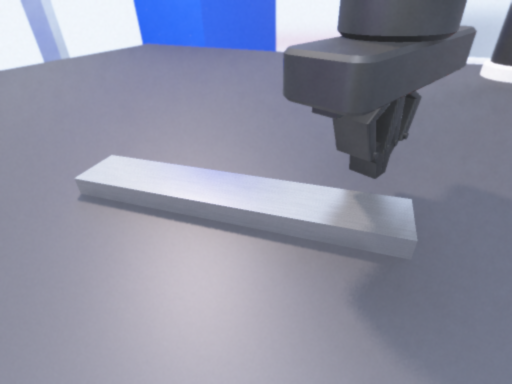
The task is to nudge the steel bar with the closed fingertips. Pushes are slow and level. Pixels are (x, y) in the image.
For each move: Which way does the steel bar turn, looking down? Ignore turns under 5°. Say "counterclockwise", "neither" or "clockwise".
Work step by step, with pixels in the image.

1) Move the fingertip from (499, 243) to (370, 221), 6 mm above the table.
Center of mass: (229, 196)
The line of the push goes through the center of mass.
That leaves almost no lever to turn it.
Answer: neither
